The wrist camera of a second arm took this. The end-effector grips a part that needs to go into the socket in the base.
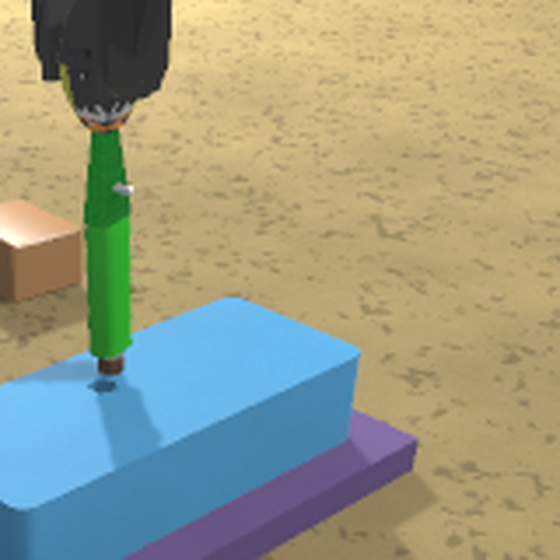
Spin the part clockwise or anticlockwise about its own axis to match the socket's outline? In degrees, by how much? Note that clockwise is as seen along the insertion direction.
Unclear from this view: probably between 43° clockwise and 20° anticlockwise. A closer look or another angle would help.

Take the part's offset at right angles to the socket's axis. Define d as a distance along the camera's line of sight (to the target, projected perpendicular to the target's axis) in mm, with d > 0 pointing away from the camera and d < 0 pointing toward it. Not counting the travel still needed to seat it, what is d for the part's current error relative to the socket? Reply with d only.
6.9

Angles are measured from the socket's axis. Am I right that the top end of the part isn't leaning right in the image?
Yes

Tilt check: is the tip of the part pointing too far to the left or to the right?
right

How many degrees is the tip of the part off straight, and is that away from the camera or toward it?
4°, away from the camera

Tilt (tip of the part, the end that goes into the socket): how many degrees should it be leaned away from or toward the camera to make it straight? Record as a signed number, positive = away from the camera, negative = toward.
-4°

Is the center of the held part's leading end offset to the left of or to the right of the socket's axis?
Right
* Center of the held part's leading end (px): [111, 369]
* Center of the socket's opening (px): [102, 385]
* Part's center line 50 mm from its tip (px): [105, 144]
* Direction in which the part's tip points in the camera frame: [0.02, 0.78, 0.63]
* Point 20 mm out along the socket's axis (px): [104, 298]
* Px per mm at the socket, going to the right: 4.7
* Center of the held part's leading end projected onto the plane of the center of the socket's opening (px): [111, 371]
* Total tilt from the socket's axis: 5°
